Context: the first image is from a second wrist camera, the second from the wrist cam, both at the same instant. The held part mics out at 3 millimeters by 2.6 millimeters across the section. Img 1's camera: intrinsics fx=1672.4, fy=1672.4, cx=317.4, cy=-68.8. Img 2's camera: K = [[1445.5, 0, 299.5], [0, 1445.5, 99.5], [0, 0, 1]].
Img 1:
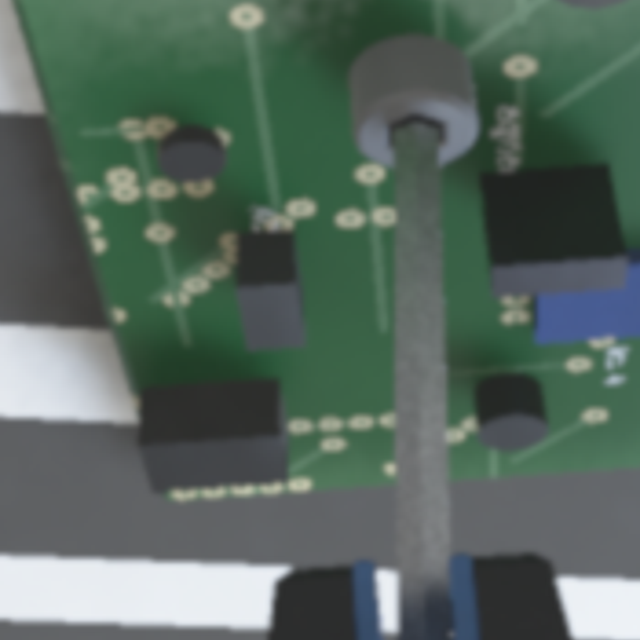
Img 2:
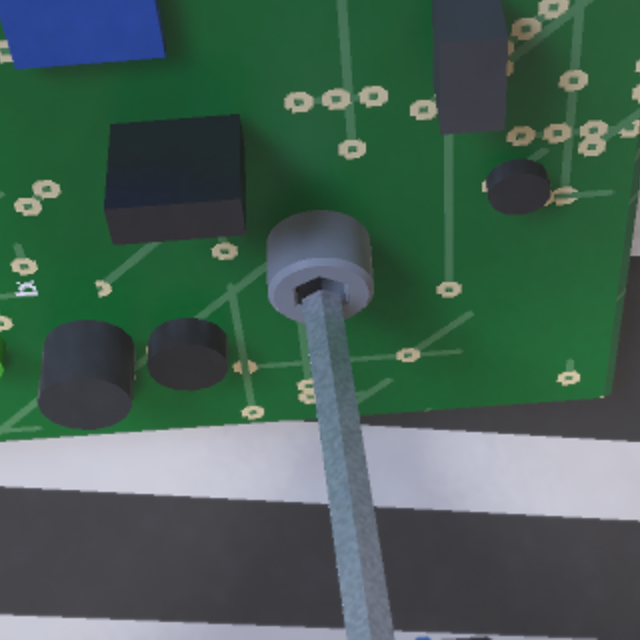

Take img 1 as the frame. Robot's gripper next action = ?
Tilt the held part's rear end 4 deg to the right and 4 deg toward the viewer, pivoting on its tip. Then guide it straight in.
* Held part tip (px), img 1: (416, 135)
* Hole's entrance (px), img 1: (416, 135)
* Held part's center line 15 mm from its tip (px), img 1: (420, 370)
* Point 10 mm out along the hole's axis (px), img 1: (430, 279)
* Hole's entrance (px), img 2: (321, 295)
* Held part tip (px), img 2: (321, 302)
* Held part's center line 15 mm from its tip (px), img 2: (348, 484)
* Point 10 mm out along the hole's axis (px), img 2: (328, 419)
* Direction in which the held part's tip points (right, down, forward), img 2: [-0.10, -0.65, 0.76]
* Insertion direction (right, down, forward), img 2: [-0.04, -0.71, 0.71]
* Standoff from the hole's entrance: 0.3 mm
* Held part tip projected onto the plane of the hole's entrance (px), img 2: (321, 299)
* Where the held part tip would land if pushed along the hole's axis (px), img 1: (416, 131)
